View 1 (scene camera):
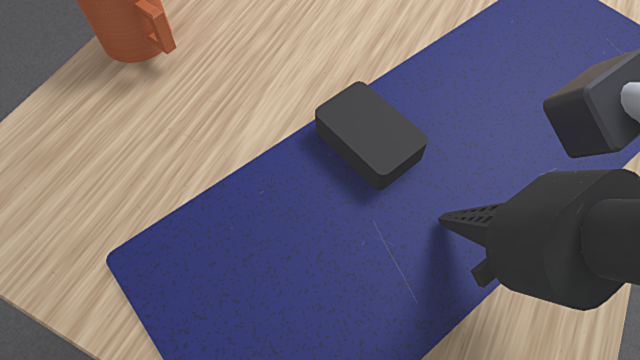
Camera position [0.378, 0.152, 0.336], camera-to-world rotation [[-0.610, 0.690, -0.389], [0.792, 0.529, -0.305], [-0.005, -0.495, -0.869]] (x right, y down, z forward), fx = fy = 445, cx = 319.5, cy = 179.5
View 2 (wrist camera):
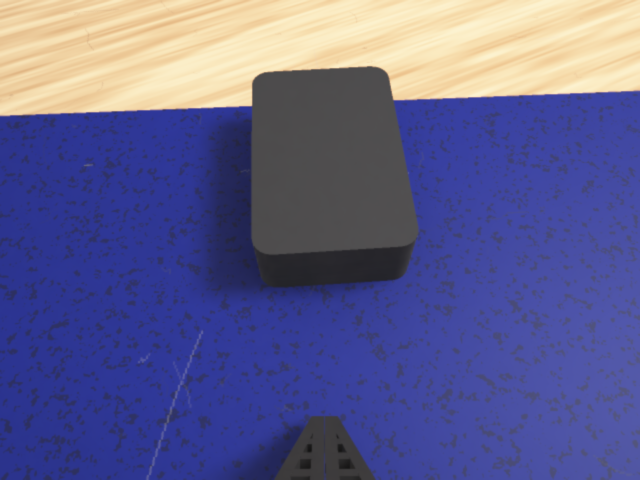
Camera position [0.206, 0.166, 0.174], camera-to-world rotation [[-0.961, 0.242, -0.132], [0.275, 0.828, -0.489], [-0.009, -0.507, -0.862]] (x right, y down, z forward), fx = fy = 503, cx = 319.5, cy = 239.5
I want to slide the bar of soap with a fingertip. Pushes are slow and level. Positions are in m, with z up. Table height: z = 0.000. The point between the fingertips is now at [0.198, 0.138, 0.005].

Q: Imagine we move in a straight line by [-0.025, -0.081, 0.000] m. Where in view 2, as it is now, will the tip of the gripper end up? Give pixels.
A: [327, 208]

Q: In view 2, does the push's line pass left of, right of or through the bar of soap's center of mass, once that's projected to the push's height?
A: Through it

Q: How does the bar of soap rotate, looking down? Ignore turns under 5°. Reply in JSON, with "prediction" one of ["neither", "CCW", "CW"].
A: {"prediction": "neither"}
